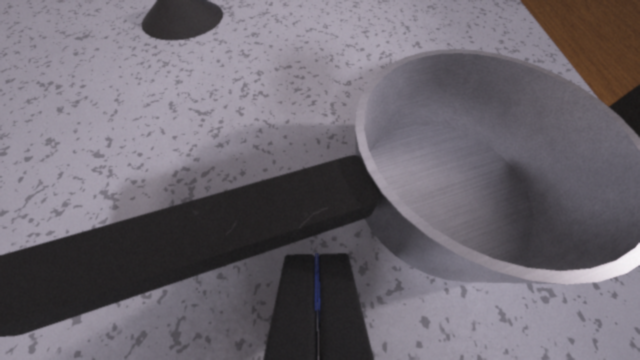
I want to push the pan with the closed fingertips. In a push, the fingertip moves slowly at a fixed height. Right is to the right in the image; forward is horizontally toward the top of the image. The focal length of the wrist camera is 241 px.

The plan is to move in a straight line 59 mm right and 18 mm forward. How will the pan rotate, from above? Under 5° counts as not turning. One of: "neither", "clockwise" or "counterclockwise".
counterclockwise

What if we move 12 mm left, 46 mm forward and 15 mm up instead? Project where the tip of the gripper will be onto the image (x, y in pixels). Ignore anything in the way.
(292, 168)
